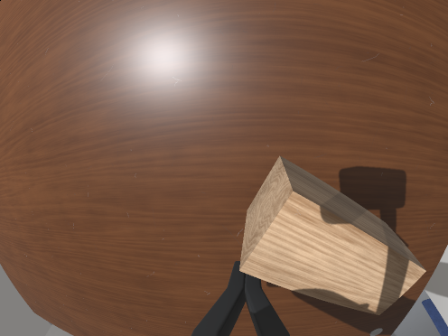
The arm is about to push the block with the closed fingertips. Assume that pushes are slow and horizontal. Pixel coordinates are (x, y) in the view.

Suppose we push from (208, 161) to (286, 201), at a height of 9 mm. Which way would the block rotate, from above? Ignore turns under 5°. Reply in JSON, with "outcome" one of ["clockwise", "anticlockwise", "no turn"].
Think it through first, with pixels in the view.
In the view, it goes mostly right.
The center of mass is at (336, 241). Projected to the push's height, it's at (327, 223).
The push's line passes through the center of mass.
Pushing right, through the center of mass, slides it with almost no turn.
Answer: {"outcome": "no turn"}
